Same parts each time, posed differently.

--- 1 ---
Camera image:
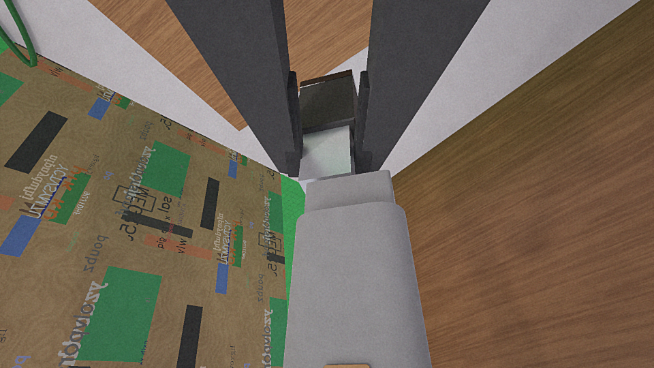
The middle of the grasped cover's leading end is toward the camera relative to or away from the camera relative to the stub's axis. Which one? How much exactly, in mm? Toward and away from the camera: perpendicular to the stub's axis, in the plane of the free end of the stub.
0.8 mm toward

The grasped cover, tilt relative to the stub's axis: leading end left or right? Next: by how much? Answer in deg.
0 deg

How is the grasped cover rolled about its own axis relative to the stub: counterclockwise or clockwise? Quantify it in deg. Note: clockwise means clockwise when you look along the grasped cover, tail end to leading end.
0 deg
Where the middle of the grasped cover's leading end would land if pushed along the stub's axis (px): (351, 182)

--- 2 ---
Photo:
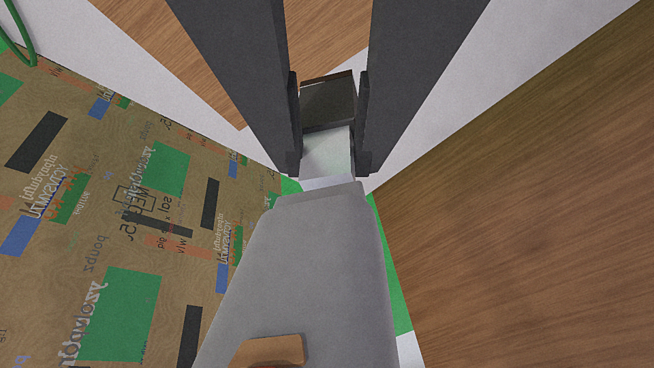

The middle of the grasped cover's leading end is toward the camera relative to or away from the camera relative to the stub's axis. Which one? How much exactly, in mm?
2.1 mm toward

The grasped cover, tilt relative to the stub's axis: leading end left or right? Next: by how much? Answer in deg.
3 deg right

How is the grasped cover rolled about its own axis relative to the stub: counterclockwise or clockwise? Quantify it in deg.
0 deg
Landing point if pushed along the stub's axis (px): (325, 180)

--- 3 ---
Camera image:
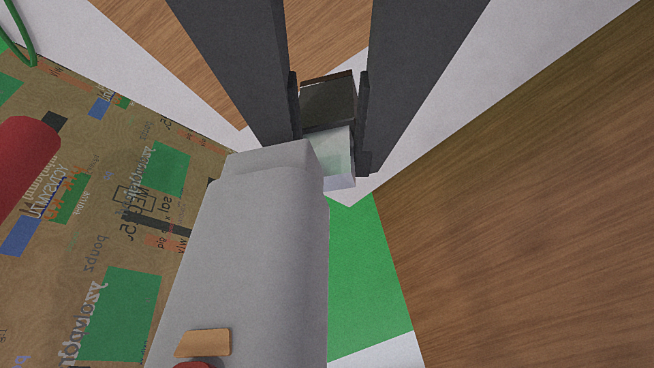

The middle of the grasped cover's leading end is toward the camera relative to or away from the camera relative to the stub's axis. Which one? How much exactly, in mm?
8.3 mm toward

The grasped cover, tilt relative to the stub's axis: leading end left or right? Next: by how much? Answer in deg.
0 deg

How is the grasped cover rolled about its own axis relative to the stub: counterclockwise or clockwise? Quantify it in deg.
1 deg counterclockwise
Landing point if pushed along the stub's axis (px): (277, 163)

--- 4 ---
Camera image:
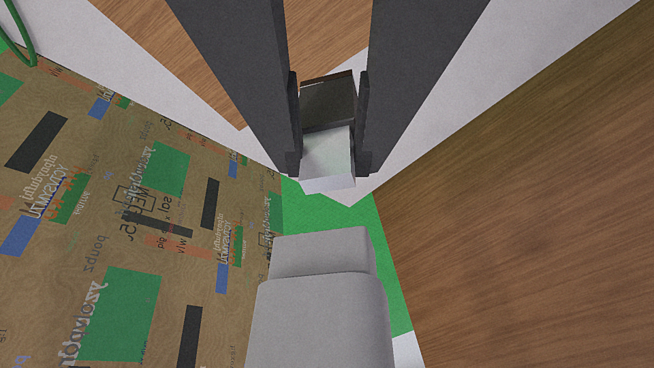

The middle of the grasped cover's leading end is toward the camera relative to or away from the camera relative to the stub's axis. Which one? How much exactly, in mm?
0.0 mm

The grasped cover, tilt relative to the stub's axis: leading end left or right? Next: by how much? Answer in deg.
0 deg

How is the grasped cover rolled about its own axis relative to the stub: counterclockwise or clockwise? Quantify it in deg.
0 deg
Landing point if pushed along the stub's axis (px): (327, 184)

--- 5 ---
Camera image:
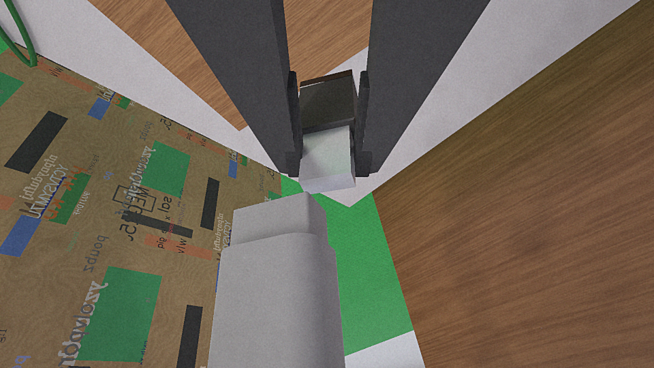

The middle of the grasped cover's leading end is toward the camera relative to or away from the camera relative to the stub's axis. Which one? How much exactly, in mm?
5.8 mm away

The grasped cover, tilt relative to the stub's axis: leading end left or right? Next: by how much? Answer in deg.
6 deg left

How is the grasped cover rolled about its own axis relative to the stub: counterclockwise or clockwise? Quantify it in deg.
5 deg counterclockwise
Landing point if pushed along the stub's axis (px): (283, 190)

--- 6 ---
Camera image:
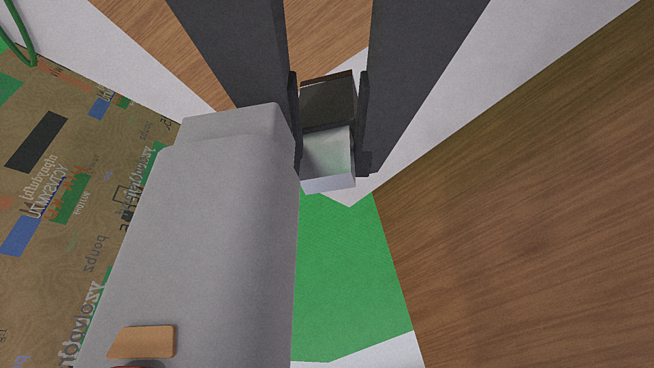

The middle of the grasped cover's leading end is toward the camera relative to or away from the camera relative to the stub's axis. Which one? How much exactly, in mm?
19.7 mm toward

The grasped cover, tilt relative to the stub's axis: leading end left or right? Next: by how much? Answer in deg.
2 deg left

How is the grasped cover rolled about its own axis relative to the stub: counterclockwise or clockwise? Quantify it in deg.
4 deg clockwise
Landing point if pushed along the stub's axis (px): (242, 128)

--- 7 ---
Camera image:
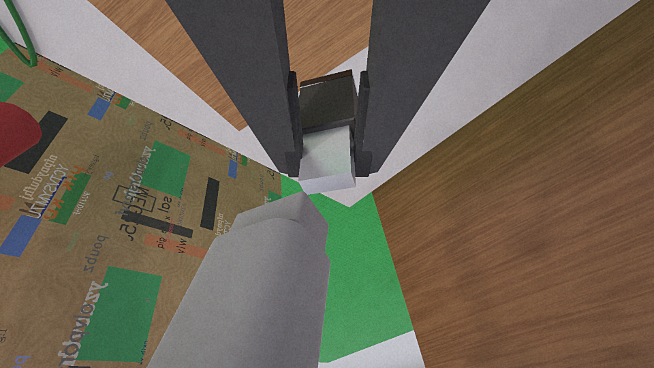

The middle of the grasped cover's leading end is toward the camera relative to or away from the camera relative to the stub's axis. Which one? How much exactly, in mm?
5.5 mm away

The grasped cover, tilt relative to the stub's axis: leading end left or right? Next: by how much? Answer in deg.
6 deg right

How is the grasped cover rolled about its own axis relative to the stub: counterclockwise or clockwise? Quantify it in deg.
14 deg counterclockwise
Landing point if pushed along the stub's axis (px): (286, 190)

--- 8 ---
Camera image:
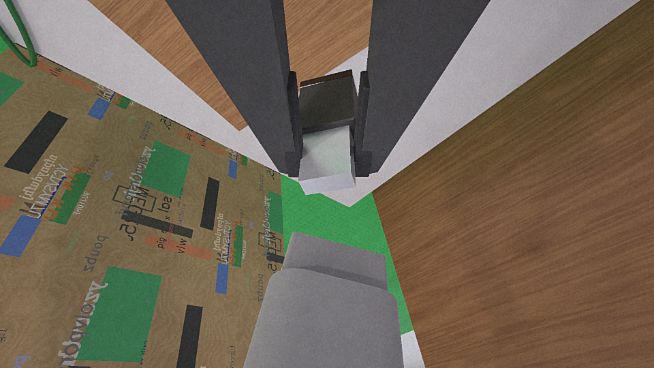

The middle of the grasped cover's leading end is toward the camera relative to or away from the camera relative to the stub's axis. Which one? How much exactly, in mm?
1.5 mm away

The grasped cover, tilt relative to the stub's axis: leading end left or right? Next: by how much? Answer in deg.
4 deg right

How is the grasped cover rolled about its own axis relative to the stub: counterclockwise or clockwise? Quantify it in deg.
30 deg clockwise
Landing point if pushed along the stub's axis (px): (333, 186)
